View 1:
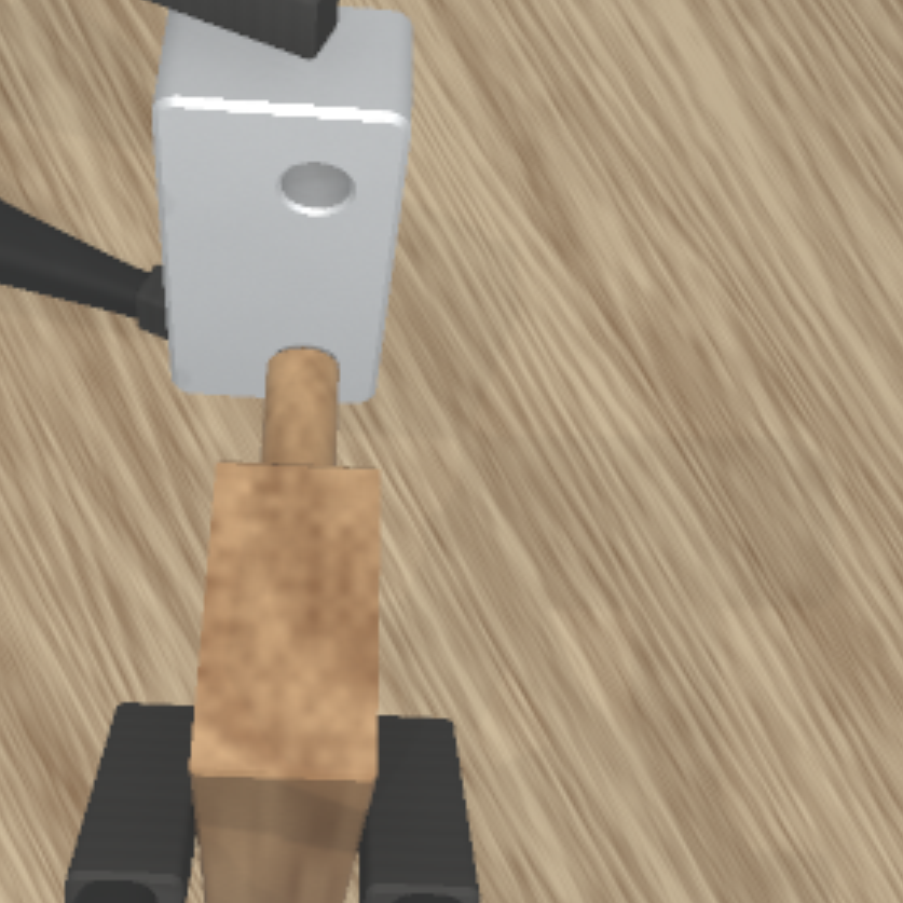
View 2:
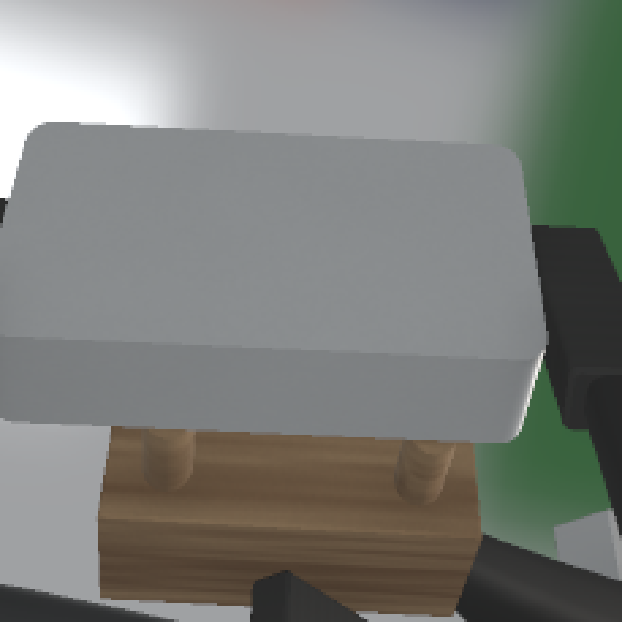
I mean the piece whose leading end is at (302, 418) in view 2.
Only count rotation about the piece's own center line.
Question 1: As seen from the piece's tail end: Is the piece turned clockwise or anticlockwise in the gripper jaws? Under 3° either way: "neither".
neither
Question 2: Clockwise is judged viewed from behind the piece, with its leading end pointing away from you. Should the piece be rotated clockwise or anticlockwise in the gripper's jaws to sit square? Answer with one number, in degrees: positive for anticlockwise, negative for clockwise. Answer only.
0
